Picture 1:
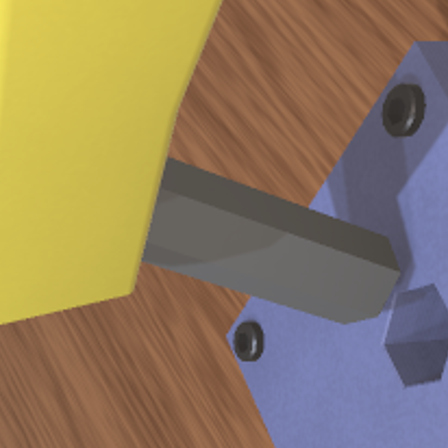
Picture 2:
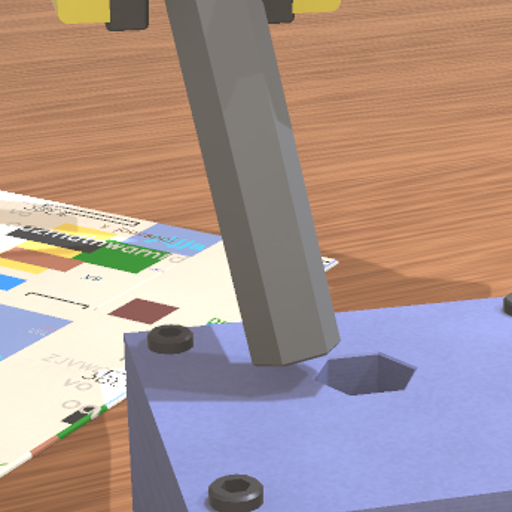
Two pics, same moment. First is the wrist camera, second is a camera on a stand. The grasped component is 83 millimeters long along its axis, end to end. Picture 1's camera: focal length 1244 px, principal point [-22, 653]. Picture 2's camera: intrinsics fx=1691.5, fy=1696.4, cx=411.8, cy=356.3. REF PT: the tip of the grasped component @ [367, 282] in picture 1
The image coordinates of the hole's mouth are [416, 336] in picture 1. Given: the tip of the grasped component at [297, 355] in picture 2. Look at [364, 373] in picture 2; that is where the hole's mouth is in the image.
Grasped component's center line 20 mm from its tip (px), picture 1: [248, 241]
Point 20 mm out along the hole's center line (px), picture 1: [283, 347]
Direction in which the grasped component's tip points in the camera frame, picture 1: [0.87, 0.10, 0.48]
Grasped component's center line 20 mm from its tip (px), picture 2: [261, 201]
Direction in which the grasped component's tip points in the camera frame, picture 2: [0.21, 0.95, 0.22]
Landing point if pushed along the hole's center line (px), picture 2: [297, 379]
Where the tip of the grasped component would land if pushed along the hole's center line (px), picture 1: [389, 280]
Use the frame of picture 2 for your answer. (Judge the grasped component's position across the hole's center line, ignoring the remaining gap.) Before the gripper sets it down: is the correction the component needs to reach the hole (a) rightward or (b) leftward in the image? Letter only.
a
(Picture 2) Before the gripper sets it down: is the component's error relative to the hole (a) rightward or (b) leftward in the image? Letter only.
b
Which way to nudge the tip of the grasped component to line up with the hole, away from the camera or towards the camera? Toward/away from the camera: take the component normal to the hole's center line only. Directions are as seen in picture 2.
Away
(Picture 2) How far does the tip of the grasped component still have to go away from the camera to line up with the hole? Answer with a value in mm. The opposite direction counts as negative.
2
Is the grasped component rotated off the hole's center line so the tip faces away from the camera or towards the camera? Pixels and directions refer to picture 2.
Towards
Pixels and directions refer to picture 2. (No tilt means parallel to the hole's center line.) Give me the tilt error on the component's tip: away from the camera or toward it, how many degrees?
Toward the camera, 11.7°
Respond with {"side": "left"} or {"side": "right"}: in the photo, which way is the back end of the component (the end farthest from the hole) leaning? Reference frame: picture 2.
{"side": "left"}
